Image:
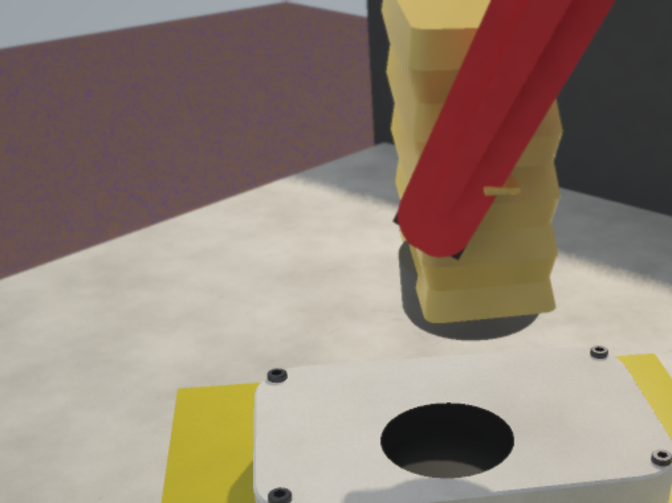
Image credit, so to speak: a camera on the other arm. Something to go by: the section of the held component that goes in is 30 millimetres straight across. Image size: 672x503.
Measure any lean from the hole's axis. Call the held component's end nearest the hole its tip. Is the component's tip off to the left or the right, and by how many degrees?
The right, 2°

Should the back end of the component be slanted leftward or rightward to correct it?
It should be slanted rightward.

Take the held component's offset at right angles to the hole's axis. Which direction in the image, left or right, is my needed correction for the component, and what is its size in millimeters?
Left, 6 mm

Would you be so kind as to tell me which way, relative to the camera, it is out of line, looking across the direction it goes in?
Away from the camera

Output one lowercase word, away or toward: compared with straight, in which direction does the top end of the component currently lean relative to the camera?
toward
